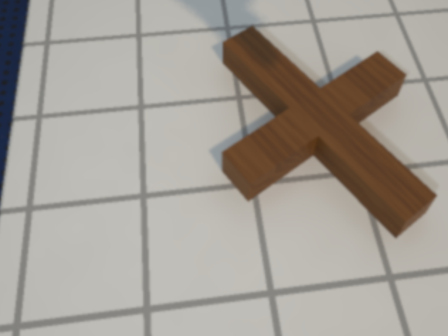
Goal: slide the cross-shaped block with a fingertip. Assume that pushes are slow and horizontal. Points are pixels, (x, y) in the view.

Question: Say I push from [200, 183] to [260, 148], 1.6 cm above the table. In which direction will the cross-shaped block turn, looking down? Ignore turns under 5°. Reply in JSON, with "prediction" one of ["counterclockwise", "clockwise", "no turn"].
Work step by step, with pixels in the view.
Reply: In the view, it goes mostly right.
The center of mass is at [316, 121]. Projected to the push's height, it's at [318, 115].
The push's line passes through the center of mass.
Pushing right, through the center of mass, slides it with almost no turn.
Answer: {"prediction": "no turn"}
